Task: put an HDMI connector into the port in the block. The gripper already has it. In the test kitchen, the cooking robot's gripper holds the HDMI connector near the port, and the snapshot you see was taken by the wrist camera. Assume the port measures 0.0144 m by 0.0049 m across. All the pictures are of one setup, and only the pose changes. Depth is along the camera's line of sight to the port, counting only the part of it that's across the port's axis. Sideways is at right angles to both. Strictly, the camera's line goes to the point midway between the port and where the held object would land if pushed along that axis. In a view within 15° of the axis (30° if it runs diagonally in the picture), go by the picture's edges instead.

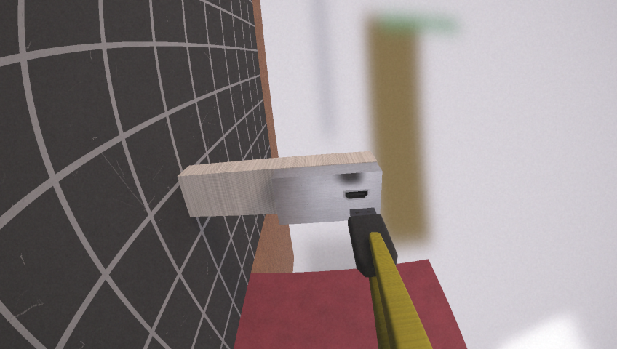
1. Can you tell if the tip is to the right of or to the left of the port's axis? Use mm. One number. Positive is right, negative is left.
0
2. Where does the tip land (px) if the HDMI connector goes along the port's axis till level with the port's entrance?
(356, 194)

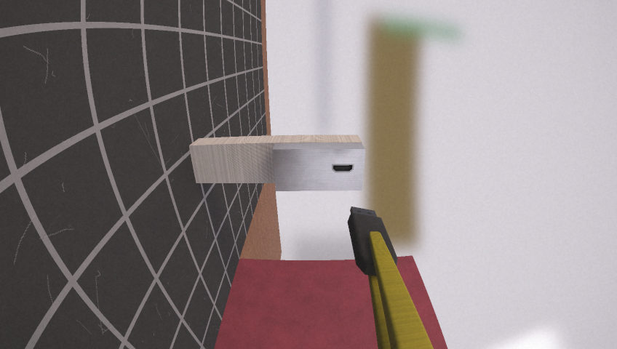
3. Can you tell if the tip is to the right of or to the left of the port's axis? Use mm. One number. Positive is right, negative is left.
+4
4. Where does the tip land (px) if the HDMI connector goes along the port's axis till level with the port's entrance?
(349, 171)

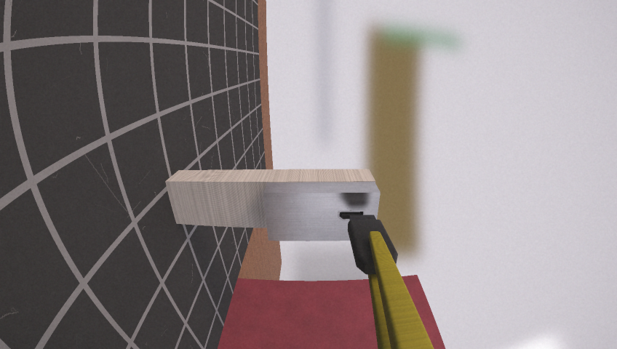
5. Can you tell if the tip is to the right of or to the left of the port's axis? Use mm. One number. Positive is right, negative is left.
+5
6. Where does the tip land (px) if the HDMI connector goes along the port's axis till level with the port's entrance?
(359, 211)

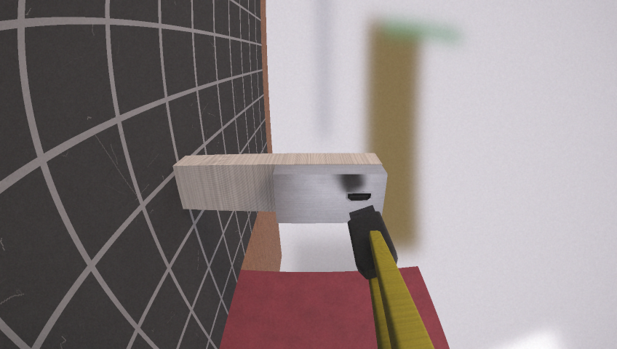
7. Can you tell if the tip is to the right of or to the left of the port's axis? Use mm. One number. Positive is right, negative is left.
-1
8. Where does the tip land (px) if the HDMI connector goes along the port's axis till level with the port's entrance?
(357, 199)

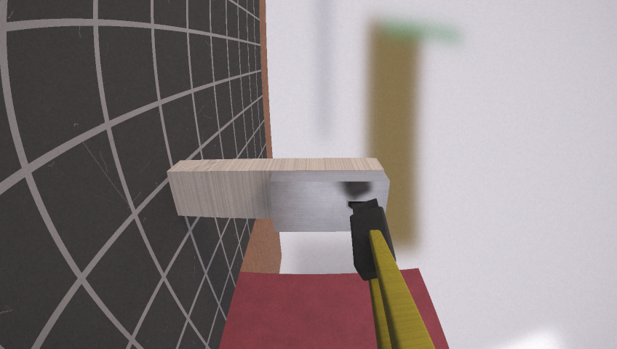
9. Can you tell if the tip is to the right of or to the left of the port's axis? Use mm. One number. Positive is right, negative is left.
+3
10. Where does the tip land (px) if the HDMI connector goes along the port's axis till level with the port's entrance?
(363, 198)

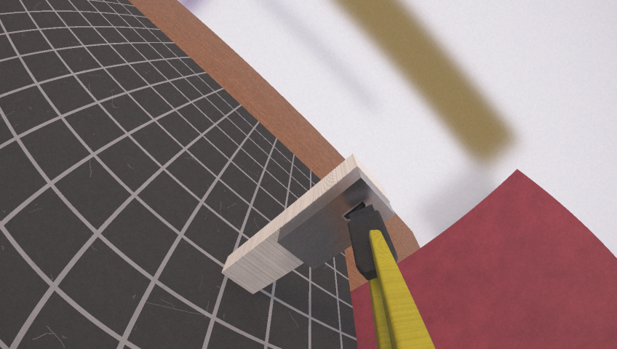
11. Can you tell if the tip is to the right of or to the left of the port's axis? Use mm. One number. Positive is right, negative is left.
+3
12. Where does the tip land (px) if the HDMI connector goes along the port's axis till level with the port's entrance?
(360, 206)

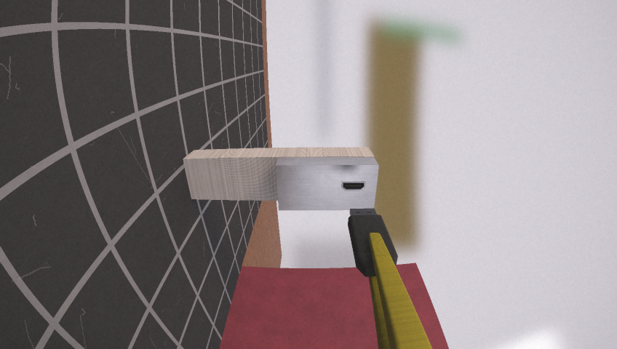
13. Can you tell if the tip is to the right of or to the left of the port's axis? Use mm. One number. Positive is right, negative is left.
0
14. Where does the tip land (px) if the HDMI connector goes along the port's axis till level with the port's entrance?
(353, 186)

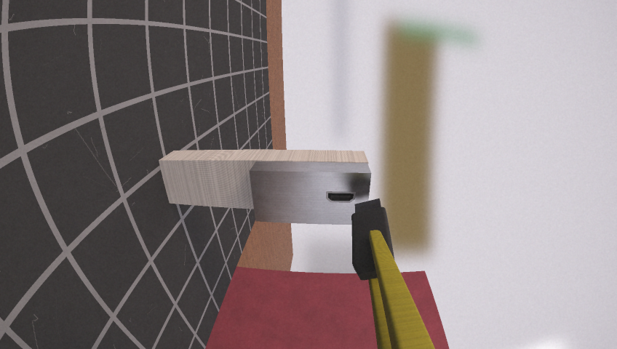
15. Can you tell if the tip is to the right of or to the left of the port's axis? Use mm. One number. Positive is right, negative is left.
+14
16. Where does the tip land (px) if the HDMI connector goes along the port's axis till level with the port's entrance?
(366, 198)
